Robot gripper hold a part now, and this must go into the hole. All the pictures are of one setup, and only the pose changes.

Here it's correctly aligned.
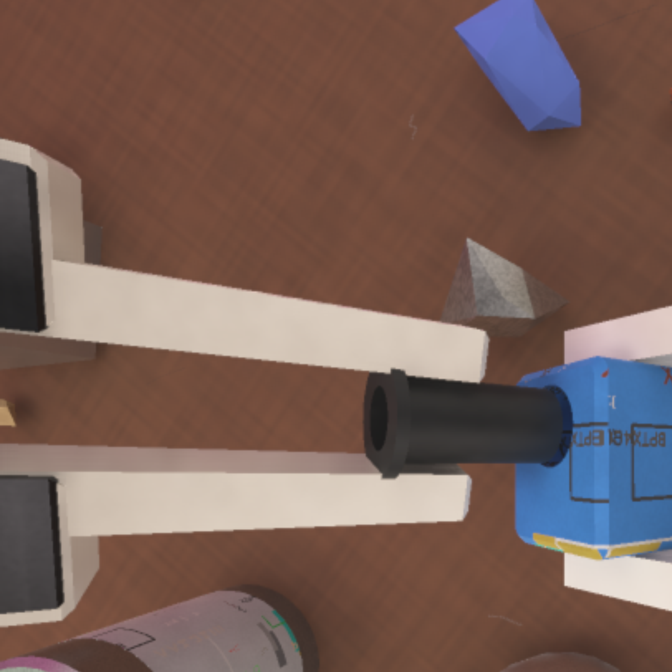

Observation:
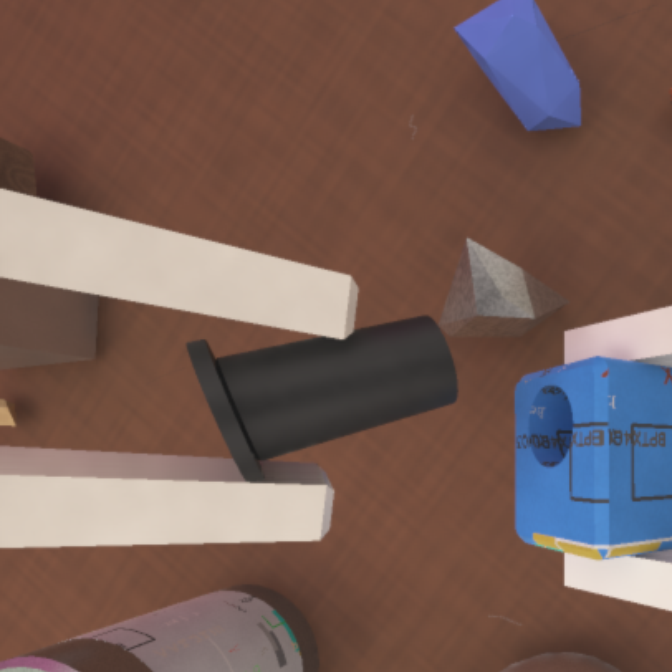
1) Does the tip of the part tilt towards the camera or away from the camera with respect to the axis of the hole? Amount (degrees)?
towards, 3.6°
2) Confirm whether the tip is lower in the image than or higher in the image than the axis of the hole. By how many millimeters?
higher, 10.1 mm
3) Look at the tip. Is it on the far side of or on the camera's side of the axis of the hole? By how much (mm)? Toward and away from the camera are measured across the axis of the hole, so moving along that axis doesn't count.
camera's side, 3.3 mm
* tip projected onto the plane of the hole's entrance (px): [562, 375]

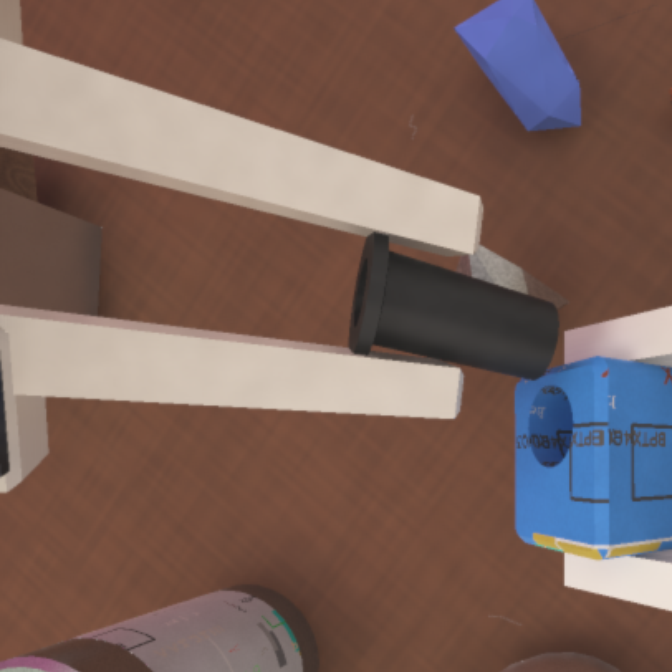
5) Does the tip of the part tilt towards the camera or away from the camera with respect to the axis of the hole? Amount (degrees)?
towards, 6.4°
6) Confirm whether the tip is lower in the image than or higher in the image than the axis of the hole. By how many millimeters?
higher, 15.9 mm
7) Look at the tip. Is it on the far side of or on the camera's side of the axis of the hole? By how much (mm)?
camera's side, 2.5 mm
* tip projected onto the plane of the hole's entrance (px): [563, 345]

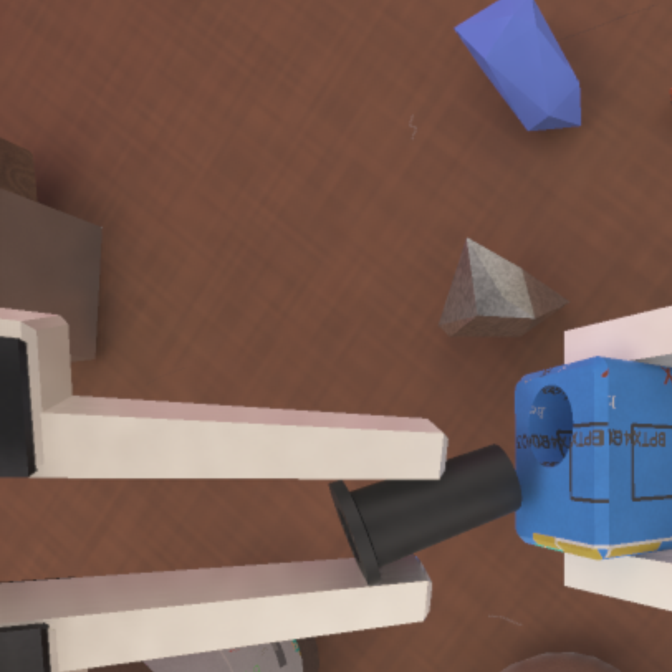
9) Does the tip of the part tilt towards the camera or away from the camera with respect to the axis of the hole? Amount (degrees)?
towards, 5.8°
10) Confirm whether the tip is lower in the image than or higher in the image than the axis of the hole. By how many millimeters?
lower, 10.5 mm
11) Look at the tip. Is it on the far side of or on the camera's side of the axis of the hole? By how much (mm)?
far side, 8.9 mm
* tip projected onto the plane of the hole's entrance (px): [526, 477]

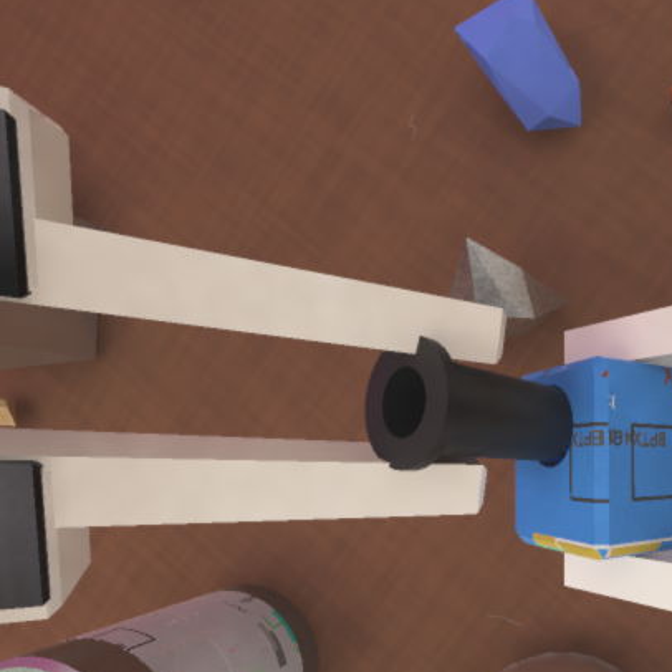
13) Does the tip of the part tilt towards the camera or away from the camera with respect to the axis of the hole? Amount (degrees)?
away, 17.1°
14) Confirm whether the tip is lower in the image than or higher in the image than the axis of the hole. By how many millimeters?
higher, 0.5 mm
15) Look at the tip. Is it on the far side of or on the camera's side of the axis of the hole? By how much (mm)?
camera's side, 1.7 mm
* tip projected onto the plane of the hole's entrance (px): [554, 423]

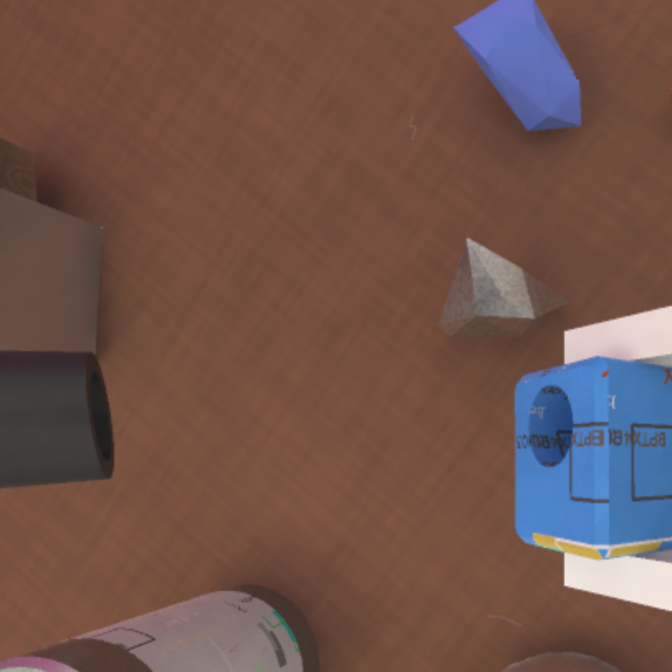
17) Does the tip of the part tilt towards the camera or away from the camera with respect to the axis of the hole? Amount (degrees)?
towards, 0.9°
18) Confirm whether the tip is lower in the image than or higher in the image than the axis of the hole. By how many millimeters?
lower, 1.2 mm
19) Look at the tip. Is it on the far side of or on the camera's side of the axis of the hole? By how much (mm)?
camera's side, 4.8 mm
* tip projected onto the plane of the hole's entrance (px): [562, 432]

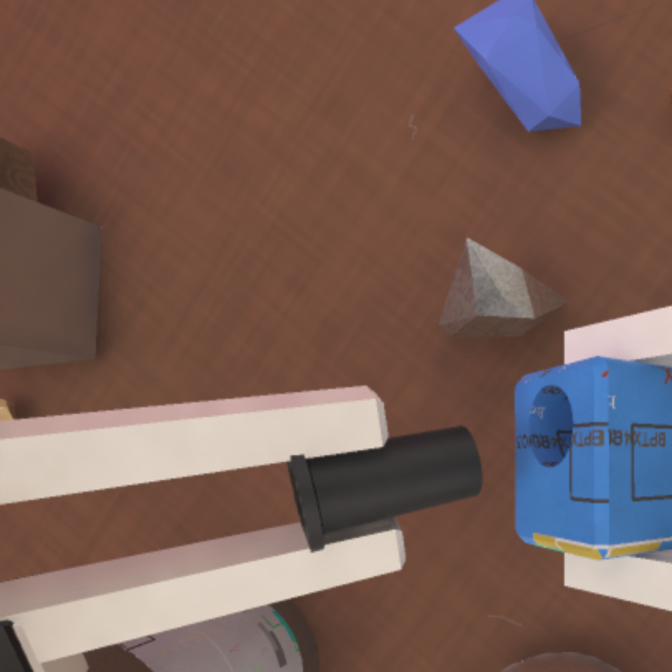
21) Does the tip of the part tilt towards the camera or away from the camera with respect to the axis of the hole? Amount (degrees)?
towards, 3.7°
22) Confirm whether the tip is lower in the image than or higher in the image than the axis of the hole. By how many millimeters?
lower, 7.4 mm
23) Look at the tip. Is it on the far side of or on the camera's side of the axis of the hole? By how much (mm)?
far side, 12.0 mm
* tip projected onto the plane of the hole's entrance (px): [519, 460]

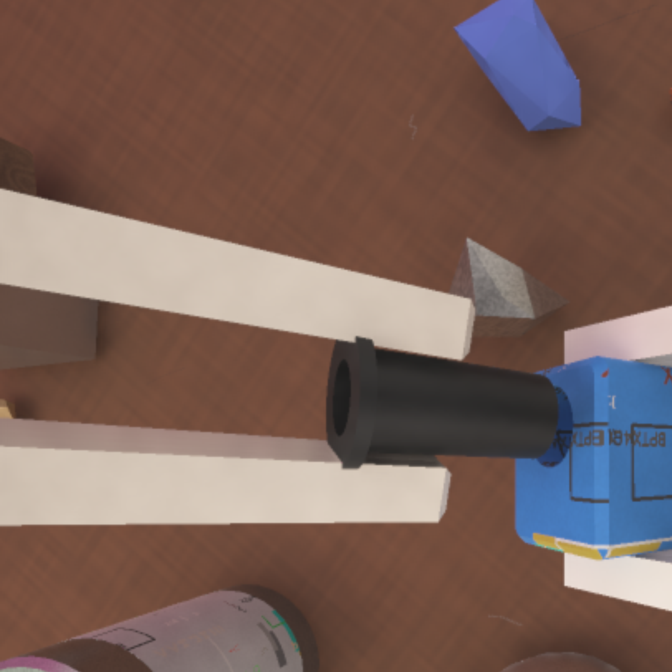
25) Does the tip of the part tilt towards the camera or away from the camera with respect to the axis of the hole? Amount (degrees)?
away, 0.5°
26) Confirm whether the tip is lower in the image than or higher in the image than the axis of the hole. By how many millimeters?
higher, 1.6 mm
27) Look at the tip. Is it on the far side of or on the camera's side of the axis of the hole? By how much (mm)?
camera's side, 9.8 mm
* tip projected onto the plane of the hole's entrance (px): [578, 419]
